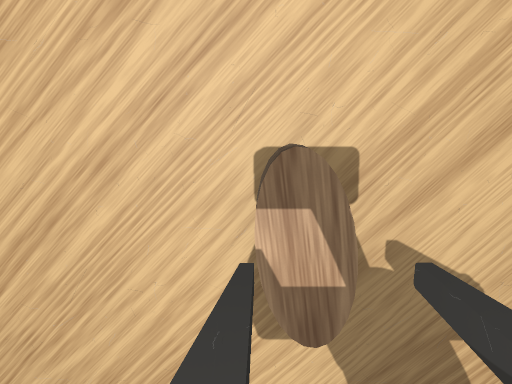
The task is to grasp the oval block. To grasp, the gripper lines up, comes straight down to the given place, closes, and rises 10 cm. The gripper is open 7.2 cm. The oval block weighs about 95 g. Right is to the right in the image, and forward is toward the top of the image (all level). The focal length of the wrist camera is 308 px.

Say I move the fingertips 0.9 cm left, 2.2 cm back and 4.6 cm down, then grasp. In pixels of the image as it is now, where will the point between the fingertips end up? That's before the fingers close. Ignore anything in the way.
(300, 272)

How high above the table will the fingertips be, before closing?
1.5 cm

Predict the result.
It's held firmly, and lifts cleanly.
